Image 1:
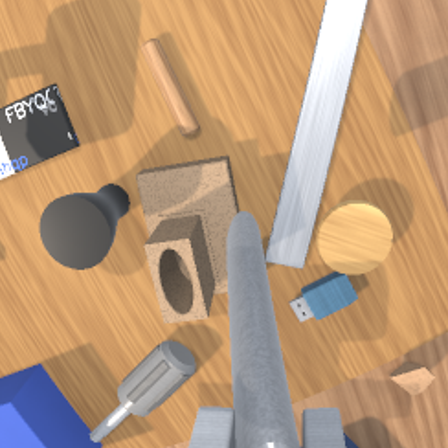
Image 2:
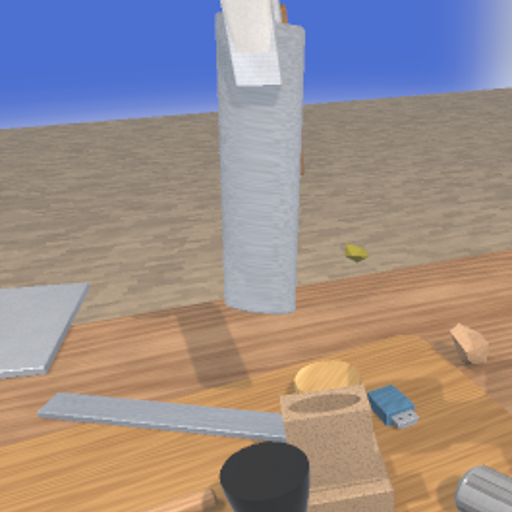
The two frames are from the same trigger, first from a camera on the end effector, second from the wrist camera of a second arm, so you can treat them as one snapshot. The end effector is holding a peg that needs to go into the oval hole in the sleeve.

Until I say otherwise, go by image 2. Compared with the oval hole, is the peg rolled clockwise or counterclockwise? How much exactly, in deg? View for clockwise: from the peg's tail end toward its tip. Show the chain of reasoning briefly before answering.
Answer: Across its tip, its midline runs from (228, 305) to (291, 311)
Matched to the oval hole, that would run from (228, 307) to (291, 309)
So it's rolled about 10° clockwise
Answer: Clockwise, 10°
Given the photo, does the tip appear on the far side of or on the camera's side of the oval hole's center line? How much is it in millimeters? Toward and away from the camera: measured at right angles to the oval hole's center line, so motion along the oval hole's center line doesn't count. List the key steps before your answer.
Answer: Image 2: tip at (260, 308), oval hole at (324, 402)
Image 1: tip at (244, 248), oval hole at (176, 282)
Let g be the gap along the axis, d the offset away from image 2's camera, and s the offset to the right in image 2
s ≈ -22.4 mm
In image 2 it looks 45.8 mm out along the axis: 0.82 g + 0.57 d + 0.03 s = 45.8
In image 1 it looks 18.1 mm across the axis (right is positive): 0.85 d + 0.53 s = 18.1
Solving: g = 32.2 mm, d = 35.3 mm
Answer: Far side, 35.3 mm
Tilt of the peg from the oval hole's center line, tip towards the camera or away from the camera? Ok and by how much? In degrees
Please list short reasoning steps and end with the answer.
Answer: If it were straight, the peg would be seen about 64° from end-on
It's seen about 67° from end-on
Its tail end leans 67 - 64 = 3° away from the camera, so its tip points towards the camera
Answer: Towards, 3°
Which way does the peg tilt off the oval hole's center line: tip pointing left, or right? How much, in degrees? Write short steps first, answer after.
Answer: Tip at (260, 308)
50 mm back along its center line: (260, 194)
If it were straight, that would be at (239, 196)
The difference has a component of 20.4 px right
At about 2.51 px/mm, that's 20.4 / 2.51 = 8.1 mm
Its tail end leans asin(8.1 / 50) = 9° that way, so its tip points left
Answer: Left, 9°
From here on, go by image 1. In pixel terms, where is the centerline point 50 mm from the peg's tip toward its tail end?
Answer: (252, 326)
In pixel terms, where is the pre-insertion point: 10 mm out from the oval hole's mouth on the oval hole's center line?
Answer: (172, 291)
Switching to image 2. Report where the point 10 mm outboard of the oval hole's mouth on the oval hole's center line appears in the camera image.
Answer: (322, 384)
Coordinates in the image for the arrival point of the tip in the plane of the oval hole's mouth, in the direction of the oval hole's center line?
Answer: (270, 367)
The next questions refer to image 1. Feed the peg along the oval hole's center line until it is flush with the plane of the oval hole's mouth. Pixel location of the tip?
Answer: (246, 224)
